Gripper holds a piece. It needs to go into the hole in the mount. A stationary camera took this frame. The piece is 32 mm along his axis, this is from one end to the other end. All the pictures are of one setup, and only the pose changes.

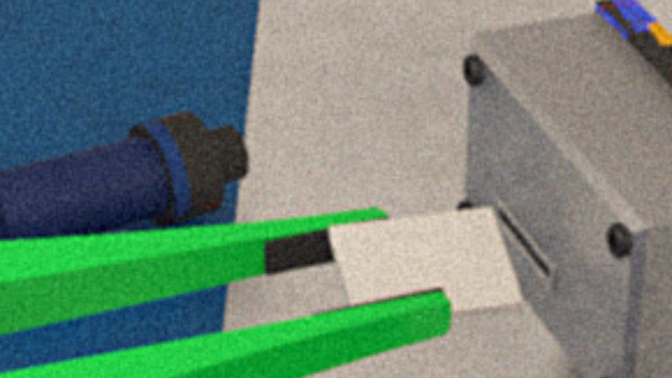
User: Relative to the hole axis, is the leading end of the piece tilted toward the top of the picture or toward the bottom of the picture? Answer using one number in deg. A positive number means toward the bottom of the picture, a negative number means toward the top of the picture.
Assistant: 4
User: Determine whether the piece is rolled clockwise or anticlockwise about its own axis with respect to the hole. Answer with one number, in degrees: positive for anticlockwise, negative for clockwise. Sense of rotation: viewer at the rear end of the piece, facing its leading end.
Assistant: -17
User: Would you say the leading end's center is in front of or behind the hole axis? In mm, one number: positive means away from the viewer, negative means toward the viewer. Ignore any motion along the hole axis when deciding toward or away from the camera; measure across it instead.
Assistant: -14
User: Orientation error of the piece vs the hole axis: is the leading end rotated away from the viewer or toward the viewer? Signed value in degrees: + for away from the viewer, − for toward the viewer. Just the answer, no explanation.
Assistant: -6
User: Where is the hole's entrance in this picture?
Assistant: (522, 243)
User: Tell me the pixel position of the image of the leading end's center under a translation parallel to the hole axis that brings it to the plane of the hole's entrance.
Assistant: (551, 247)
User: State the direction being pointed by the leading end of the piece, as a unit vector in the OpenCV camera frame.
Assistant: [0.94, -0.11, 0.33]

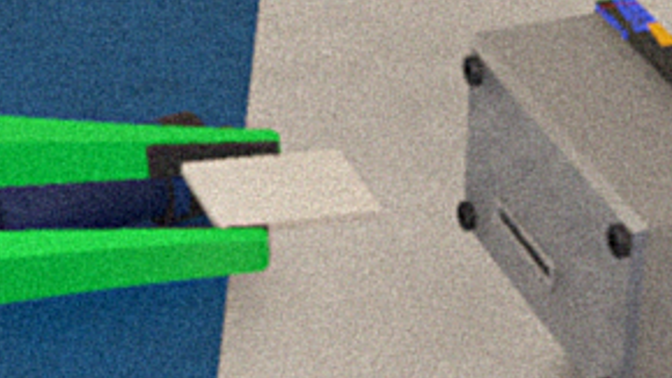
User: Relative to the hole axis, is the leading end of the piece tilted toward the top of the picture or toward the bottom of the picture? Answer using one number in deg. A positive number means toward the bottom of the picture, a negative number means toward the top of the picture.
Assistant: 5
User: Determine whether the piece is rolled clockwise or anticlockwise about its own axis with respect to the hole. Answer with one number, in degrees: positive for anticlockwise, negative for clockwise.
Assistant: 0
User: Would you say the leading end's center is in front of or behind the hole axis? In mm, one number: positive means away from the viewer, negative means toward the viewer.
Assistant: 6
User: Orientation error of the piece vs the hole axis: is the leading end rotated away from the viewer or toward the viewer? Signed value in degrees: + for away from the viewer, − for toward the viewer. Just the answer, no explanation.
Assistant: 3
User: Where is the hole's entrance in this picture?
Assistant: (522, 243)
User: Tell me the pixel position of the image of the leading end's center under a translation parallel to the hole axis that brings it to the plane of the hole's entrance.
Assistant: (493, 158)
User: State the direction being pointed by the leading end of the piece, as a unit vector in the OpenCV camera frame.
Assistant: [0.87, -0.09, 0.49]

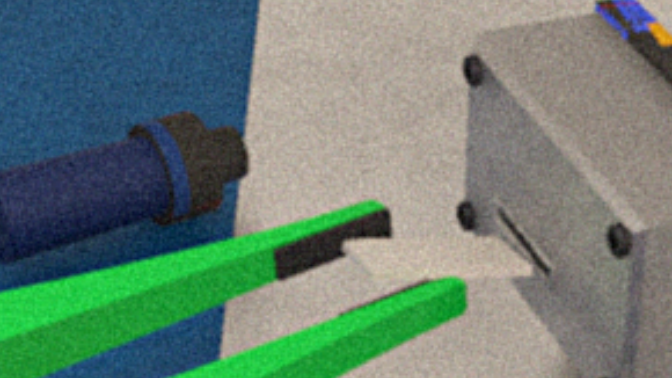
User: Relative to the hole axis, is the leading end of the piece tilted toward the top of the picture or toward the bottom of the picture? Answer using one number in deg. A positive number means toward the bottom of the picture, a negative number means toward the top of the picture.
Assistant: 10
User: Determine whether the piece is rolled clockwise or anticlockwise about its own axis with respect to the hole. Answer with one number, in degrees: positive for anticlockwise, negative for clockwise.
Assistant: 18
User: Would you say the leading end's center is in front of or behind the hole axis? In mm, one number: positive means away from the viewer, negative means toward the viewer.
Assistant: 1
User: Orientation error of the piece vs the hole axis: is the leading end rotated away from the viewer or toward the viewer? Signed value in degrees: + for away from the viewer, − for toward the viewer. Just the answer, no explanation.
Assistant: -4
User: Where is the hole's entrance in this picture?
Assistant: (522, 243)
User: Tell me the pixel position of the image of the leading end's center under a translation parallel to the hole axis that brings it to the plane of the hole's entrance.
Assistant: (521, 253)
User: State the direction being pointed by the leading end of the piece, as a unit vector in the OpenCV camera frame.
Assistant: [0.93, -0.01, 0.37]

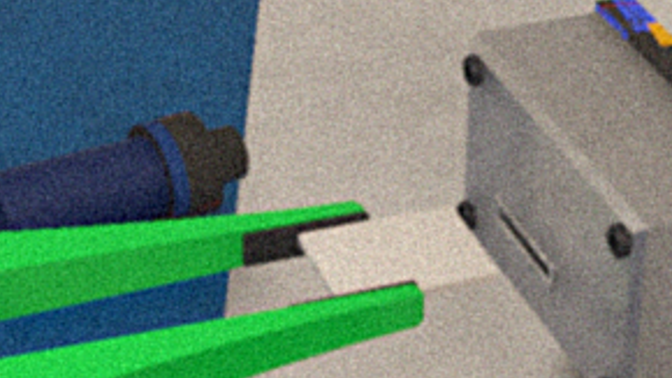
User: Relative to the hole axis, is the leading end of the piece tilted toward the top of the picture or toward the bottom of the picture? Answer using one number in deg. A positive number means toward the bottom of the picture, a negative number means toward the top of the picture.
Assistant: 0
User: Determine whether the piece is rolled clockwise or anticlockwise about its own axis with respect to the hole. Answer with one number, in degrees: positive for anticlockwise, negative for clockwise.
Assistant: -3
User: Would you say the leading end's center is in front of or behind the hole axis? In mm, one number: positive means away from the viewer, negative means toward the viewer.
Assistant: 1
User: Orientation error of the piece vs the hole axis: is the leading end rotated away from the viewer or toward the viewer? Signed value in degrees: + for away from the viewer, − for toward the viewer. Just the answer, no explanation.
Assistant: 0
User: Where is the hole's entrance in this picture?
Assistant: (522, 243)
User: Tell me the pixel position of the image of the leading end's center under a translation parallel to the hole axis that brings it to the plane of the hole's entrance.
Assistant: (518, 233)
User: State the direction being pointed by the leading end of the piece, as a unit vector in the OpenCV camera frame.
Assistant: [0.88, -0.18, 0.43]

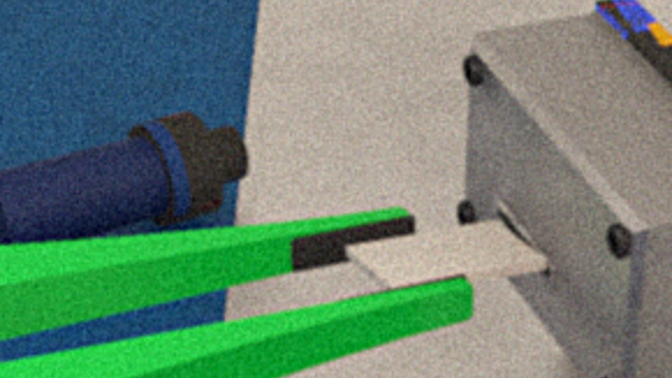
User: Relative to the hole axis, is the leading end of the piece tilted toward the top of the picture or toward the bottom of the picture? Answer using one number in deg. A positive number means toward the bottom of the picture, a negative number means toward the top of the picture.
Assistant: 1
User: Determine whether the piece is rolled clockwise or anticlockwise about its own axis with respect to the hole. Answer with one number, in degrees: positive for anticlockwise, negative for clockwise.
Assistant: 12
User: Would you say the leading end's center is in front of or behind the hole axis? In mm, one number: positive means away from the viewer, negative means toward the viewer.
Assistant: 0
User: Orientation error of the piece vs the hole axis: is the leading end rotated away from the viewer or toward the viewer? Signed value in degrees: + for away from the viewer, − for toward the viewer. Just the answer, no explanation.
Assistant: 2
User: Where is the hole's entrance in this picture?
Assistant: (522, 243)
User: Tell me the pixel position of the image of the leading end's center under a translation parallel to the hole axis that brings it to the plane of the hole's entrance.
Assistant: (522, 243)
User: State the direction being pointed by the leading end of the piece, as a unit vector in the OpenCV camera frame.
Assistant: [0.87, -0.15, 0.46]

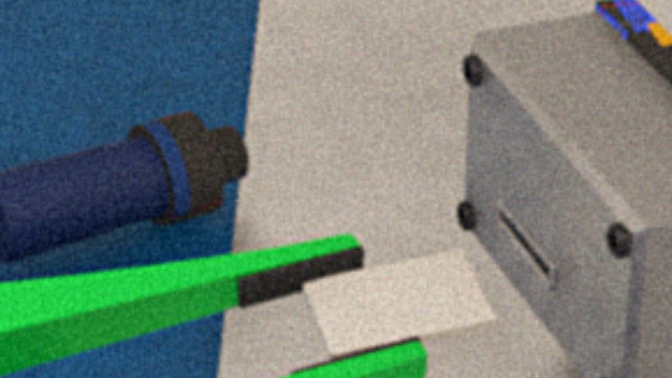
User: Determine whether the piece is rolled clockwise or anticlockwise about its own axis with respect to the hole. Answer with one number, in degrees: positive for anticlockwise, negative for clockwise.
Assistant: -1
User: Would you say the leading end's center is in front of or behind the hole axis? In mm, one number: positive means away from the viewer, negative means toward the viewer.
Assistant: -7
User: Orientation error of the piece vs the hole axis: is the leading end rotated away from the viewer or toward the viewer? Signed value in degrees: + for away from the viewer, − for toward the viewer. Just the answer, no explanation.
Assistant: -9
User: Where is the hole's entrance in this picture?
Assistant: (522, 243)
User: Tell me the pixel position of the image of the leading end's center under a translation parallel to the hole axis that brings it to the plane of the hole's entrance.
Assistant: (542, 274)
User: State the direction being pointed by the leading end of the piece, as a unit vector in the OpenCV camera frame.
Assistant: [0.94, -0.19, 0.29]

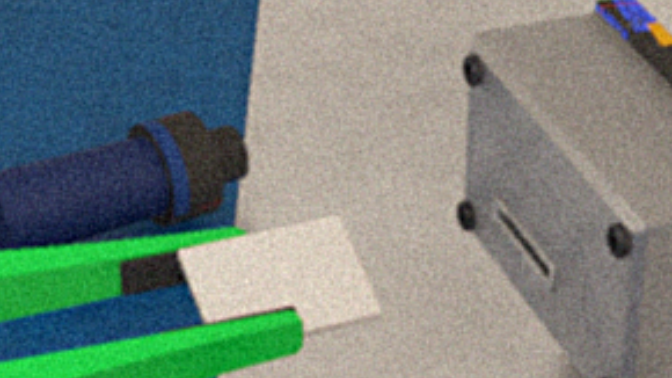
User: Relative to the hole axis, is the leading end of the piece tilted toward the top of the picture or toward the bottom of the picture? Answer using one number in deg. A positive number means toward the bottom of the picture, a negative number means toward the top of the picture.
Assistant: -1
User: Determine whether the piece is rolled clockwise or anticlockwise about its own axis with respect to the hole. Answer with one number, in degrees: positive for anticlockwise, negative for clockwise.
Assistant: -20
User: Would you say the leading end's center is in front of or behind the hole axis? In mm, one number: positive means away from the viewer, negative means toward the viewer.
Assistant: -1
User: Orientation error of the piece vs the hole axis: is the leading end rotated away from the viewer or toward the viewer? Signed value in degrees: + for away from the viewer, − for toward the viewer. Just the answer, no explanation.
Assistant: -1
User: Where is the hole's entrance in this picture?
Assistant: (522, 243)
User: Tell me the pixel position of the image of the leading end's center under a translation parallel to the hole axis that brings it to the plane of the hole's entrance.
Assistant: (522, 232)
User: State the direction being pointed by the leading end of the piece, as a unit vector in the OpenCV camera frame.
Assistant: [0.88, -0.20, 0.42]
